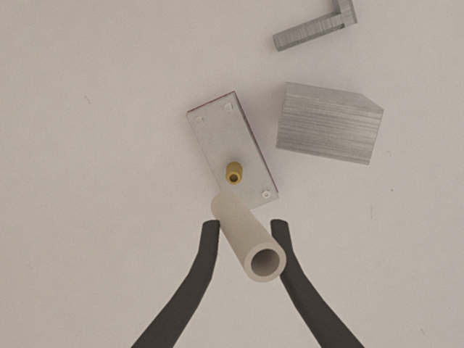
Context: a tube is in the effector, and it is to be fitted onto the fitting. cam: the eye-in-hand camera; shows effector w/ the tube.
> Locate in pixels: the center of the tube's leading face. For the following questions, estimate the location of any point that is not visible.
[225, 205]
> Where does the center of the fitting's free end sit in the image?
[233, 178]
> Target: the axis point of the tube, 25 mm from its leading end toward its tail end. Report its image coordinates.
[241, 228]
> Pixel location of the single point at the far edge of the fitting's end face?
[232, 184]
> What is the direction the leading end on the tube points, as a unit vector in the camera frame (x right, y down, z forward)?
[-0.24, -0.25, 0.94]
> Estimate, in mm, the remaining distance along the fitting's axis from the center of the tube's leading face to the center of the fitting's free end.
30.8 mm
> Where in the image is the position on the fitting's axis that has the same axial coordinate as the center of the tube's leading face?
[231, 199]
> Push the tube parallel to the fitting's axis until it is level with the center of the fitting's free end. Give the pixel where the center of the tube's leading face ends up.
[228, 183]
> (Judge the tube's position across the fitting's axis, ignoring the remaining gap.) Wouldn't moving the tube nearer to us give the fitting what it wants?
Yes
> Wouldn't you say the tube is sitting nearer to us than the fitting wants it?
No
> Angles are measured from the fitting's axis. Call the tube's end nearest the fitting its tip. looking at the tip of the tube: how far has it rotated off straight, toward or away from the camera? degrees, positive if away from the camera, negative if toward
+3°
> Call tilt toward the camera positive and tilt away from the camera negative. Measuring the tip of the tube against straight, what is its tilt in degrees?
-3°
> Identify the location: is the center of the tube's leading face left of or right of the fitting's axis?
left
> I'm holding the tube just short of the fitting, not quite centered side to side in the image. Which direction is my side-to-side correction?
Rightward.
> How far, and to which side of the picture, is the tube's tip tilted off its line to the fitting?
15° to the left
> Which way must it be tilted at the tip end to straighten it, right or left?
right
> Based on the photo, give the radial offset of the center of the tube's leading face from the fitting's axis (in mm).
3.7
